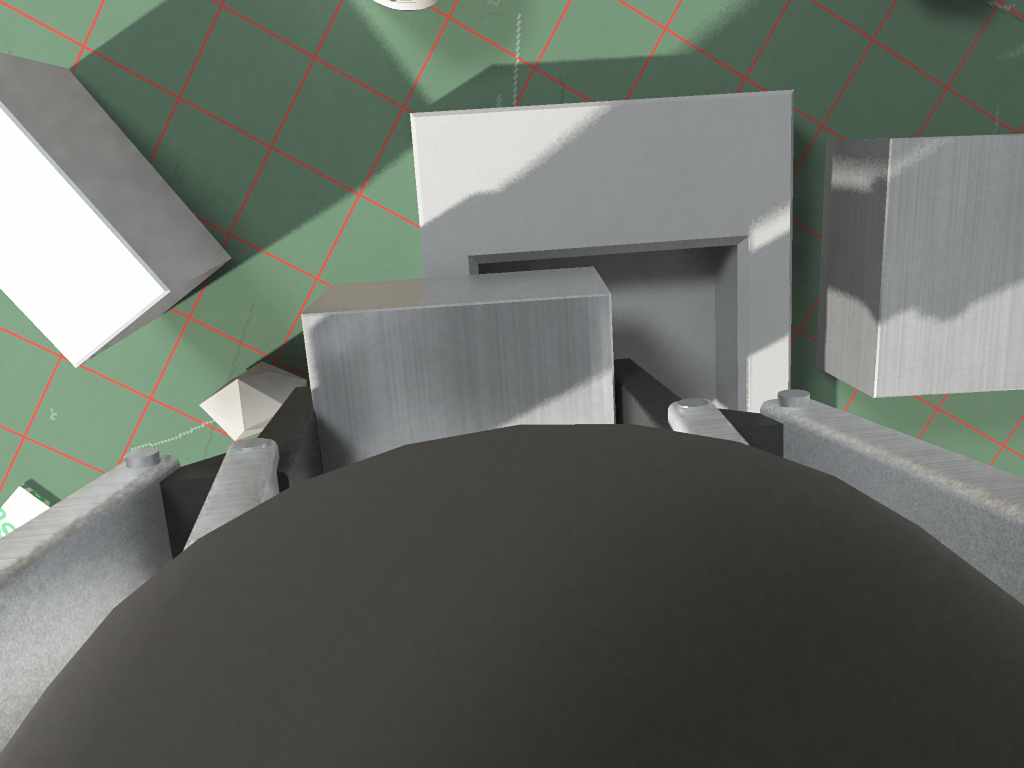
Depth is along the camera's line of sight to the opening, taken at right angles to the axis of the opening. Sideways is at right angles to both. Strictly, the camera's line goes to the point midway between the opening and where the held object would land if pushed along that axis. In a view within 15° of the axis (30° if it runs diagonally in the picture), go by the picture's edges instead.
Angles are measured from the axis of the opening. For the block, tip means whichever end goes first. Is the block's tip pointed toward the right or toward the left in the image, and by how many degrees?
Toward the right, 5°
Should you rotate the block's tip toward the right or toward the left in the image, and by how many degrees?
Toward the left, 5°
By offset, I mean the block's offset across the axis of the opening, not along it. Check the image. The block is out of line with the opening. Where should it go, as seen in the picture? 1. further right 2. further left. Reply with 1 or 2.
1
